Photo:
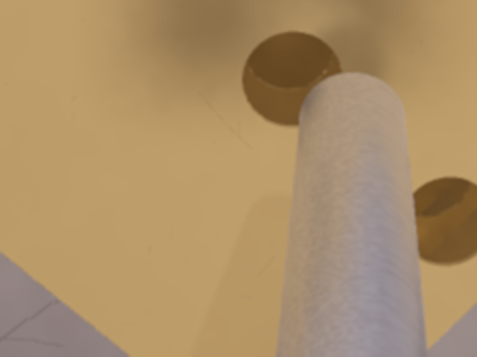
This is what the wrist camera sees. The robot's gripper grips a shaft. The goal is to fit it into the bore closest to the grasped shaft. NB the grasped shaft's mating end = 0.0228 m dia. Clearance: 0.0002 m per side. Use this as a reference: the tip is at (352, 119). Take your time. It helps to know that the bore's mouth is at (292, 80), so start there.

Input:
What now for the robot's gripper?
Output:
Swing the shaft's back end 7° to the right and 8° toward the viewer, pivoting on its tip. Shift the shaft 11.5 mm to the left and 5.9 mm toward the viewer. Then slide it straight in.
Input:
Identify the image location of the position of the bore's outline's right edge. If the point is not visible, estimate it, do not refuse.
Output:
(342, 70)
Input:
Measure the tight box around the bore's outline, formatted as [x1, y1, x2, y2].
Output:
[242, 31, 342, 127]
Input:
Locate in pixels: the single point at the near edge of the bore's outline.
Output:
(283, 32)
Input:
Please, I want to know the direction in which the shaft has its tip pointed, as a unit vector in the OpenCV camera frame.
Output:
[0.00, -0.34, 0.94]
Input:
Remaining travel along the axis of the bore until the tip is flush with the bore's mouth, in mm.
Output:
16.5 mm
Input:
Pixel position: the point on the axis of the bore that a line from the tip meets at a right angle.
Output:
(295, 104)
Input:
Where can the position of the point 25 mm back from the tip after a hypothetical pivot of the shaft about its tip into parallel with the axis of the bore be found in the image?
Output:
(364, 166)
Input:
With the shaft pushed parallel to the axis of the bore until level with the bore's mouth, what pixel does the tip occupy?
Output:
(346, 94)
